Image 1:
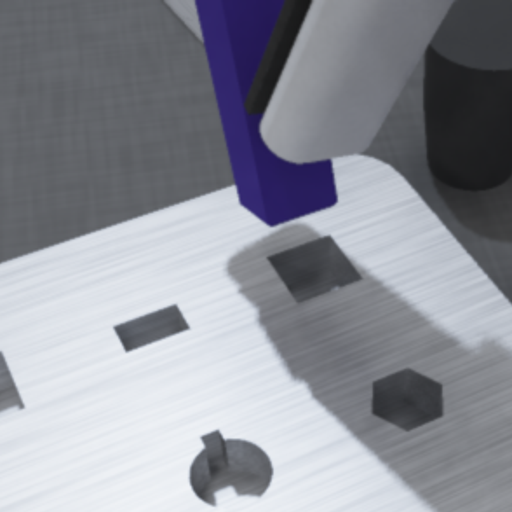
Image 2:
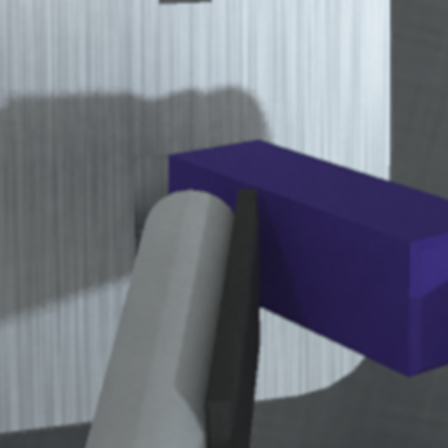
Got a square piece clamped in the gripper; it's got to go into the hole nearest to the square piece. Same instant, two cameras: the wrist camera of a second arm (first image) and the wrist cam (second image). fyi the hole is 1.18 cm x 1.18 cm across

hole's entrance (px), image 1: [314, 267]
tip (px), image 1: [288, 207]
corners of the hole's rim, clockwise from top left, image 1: [266, 257], [329, 234], [363, 279], [297, 303]
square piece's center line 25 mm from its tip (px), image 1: [254, 28]
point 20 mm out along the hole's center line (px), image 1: [312, 166]
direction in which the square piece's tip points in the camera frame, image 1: [0.16, 0.80, 0.59]
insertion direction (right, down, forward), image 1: [0.01, 0.56, 0.83]
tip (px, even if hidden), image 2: [210, 198]
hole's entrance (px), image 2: [186, 203]
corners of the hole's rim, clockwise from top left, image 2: [134, 155], [236, 148], [236, 249], [134, 258]
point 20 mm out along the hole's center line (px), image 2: [225, 252]
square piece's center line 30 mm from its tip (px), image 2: [397, 271]
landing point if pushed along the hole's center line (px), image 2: [183, 167]
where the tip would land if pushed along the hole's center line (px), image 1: [292, 277]
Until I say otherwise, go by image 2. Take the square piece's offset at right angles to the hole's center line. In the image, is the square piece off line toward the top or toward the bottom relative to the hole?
Toward the top
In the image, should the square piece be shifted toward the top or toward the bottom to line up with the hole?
Toward the bottom
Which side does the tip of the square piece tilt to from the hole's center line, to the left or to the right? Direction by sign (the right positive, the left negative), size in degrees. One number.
-21.1
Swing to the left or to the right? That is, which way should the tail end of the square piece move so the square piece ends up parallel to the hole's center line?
left
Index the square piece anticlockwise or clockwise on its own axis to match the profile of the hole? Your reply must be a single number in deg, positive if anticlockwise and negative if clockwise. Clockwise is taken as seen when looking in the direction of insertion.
0.0
